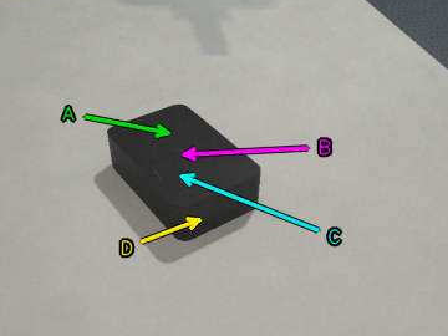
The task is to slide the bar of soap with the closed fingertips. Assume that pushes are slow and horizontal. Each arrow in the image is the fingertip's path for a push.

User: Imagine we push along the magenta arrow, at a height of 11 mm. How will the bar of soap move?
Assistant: It slides, and turns counterclockwise by about 20° (seen from above).
